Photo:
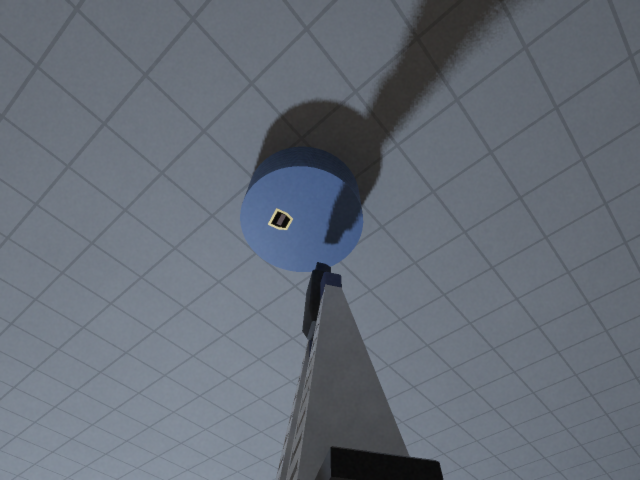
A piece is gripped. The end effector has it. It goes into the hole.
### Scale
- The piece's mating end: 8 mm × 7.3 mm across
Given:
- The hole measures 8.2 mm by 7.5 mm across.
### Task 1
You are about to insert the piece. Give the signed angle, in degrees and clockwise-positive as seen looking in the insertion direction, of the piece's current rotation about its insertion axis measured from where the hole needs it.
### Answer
-14.3°
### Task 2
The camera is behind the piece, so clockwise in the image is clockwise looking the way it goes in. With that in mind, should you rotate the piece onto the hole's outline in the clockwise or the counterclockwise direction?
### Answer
Rotate it in the clockwise direction.
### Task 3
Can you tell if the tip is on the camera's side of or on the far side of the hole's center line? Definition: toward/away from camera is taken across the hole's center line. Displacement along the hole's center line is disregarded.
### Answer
Far side
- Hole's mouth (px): [281, 220]
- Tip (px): [322, 269]
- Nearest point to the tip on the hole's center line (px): [278, 233]
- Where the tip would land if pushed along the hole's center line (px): [322, 255]
